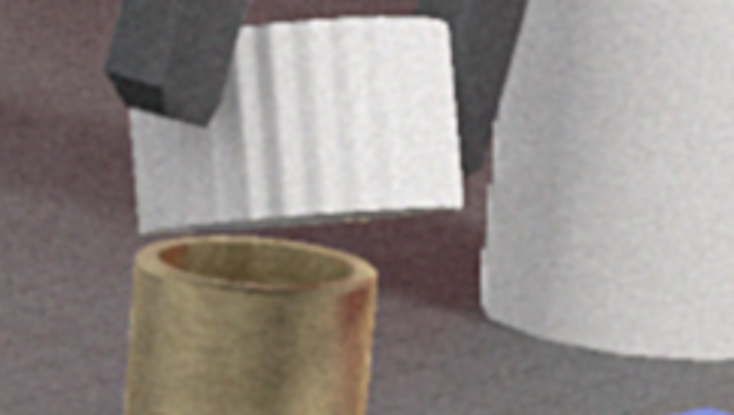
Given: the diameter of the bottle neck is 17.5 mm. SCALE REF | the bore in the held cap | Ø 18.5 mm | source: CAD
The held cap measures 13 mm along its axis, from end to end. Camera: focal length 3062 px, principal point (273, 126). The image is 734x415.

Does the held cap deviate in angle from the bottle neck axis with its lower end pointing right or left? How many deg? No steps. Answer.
right, 9 degrees
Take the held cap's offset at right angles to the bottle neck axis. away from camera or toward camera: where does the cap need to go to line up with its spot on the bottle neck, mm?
away from camera, 8.2 mm
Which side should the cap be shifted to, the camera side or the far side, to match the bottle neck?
The far side, 8.2 mm.
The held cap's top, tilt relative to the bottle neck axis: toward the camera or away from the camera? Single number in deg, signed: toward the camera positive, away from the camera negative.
-13
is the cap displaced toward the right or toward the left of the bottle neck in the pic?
toward the right
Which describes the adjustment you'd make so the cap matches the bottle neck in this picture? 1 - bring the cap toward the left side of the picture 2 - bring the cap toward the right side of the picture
1
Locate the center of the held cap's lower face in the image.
(300, 219)
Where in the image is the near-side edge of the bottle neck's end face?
(253, 288)
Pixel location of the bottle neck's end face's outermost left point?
(135, 252)
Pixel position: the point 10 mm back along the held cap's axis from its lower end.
(288, 76)
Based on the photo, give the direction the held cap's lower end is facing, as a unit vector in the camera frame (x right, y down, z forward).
[0.08, 0.99, -0.07]
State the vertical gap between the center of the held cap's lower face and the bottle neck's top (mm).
5.0 mm
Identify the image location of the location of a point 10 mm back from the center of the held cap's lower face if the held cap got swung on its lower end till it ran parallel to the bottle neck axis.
(312, 77)
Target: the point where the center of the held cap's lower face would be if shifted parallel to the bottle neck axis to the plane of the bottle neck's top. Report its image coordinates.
(295, 290)
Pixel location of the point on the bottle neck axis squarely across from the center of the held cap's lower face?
(261, 193)
